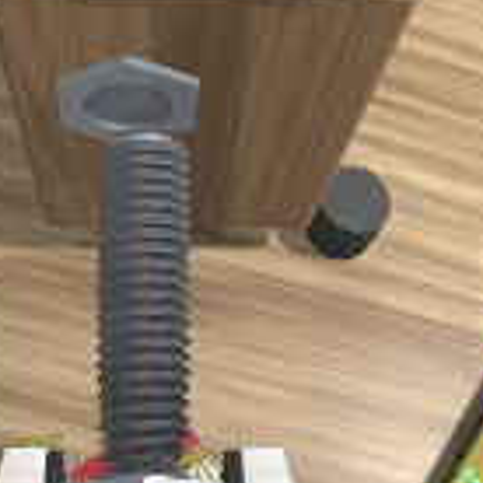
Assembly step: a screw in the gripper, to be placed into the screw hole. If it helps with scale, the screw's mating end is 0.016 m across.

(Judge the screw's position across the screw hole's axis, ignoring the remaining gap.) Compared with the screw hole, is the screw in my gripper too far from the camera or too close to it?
It's too close to the camera.
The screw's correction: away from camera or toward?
Away from the camera.
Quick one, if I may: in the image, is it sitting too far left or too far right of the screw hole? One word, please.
right
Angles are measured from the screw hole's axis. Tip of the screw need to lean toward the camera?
No
